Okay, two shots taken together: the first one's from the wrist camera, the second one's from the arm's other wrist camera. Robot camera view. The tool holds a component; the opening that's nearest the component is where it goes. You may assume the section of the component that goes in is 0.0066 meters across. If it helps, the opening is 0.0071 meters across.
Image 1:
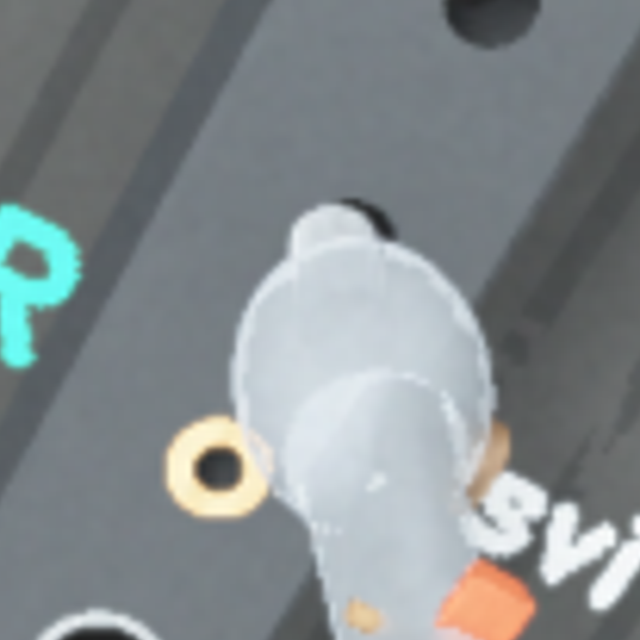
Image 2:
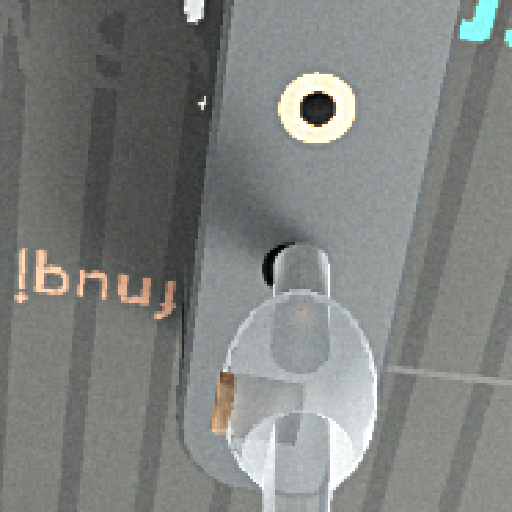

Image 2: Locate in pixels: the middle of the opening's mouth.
(291, 268)
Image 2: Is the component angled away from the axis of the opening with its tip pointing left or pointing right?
Right
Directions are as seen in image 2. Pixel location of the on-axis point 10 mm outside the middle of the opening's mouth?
(293, 317)
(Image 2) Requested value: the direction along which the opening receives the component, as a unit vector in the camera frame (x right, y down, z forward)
[0.00, -0.69, 0.72]
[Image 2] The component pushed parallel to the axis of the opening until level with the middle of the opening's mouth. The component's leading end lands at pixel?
(301, 265)
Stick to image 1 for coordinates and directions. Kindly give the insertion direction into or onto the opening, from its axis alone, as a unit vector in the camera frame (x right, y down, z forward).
[0.01, -0.41, 0.91]
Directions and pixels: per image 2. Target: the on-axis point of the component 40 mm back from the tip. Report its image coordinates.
(297, 477)
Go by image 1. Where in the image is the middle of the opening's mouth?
(349, 244)
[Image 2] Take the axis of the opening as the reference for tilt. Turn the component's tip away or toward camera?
toward
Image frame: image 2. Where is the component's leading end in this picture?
(301, 266)
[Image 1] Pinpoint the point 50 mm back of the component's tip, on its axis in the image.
(398, 561)
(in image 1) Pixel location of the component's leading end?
(332, 246)
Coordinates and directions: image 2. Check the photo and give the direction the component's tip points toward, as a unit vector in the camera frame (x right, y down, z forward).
[0.03, -0.67, 0.74]
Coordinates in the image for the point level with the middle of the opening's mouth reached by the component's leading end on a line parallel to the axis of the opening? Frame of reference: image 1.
(332, 244)
